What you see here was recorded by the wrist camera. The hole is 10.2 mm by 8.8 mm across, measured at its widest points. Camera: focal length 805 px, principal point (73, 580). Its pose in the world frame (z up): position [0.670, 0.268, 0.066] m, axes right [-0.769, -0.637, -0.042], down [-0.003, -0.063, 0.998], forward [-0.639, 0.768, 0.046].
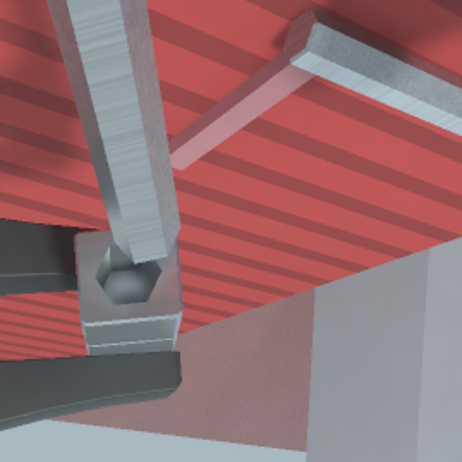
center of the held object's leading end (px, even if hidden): (148, 237)
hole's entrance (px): (128, 273)
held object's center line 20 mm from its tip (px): (126, 136)
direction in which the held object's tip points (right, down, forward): [0.22, 0.21, 0.95]
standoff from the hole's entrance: 3.3 mm
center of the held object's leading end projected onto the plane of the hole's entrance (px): (147, 245)

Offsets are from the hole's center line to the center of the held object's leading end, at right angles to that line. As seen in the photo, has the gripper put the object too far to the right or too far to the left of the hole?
It has put it too far to the right.

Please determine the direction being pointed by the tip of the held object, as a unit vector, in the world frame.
[-0.78, 0.58, 0.25]

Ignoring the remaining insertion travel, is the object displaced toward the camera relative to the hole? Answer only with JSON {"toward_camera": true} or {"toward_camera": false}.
{"toward_camera": false}

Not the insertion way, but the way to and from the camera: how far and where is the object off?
4.2 mm too far from the camera

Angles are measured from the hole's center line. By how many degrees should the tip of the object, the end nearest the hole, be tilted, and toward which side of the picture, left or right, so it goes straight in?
9° to the left

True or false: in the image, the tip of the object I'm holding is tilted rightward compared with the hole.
True

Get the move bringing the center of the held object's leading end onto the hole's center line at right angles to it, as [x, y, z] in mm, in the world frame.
[1.9, 1.9, 4.2]

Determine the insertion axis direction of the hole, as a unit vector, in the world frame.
[-0.69, 0.72, -0.01]

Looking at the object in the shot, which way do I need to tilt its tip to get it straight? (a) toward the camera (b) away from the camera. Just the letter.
b

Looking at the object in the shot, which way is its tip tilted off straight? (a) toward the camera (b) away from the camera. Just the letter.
a
